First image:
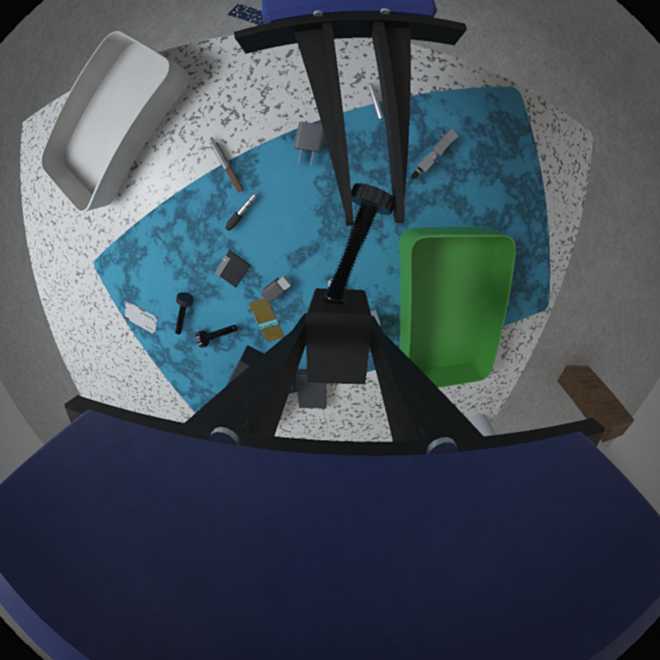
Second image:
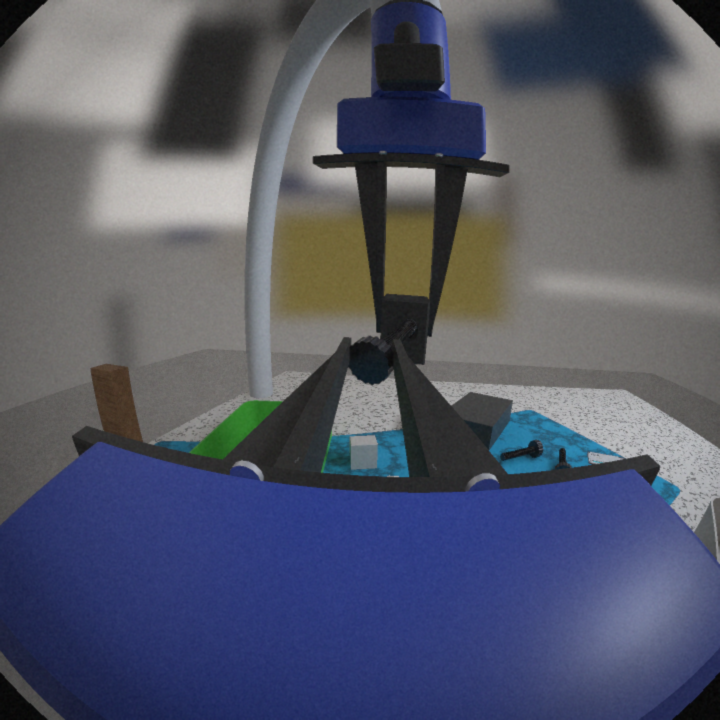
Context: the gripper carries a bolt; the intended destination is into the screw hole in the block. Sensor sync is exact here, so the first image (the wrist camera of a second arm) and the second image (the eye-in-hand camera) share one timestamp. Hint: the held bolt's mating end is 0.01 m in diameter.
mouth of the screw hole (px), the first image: (335, 299)

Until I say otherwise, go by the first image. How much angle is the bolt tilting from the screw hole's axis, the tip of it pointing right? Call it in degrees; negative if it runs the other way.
-19
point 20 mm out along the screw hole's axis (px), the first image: (336, 264)
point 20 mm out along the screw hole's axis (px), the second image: (407, 337)
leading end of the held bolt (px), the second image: (410, 325)

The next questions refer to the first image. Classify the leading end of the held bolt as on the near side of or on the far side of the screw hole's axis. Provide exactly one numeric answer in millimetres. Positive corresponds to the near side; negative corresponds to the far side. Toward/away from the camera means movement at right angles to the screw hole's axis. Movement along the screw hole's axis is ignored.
+4.3

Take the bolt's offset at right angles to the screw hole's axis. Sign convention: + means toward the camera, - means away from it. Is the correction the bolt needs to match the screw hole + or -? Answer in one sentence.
The correction is -.
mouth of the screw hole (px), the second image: (407, 331)
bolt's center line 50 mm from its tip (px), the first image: (367, 211)
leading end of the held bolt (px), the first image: (332, 299)
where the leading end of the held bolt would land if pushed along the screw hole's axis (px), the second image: (410, 325)
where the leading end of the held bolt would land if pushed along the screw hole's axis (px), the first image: (332, 302)
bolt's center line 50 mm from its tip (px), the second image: (377, 354)
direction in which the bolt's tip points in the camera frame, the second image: [0.48, -0.40, 0.78]

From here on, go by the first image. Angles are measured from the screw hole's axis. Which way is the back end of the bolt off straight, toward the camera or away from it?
Away from the camera, by 10°.

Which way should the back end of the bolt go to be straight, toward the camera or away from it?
Toward the camera, by 10°.

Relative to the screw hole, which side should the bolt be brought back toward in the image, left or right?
Right

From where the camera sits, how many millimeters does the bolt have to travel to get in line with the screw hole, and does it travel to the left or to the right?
1.6 mm, to the right
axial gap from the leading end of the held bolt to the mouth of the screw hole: 1.8 mm

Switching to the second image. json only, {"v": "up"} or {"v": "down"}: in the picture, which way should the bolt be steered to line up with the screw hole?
{"v": "down"}

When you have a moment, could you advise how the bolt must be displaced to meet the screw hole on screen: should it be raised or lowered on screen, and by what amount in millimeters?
Lowered, 4.3 mm
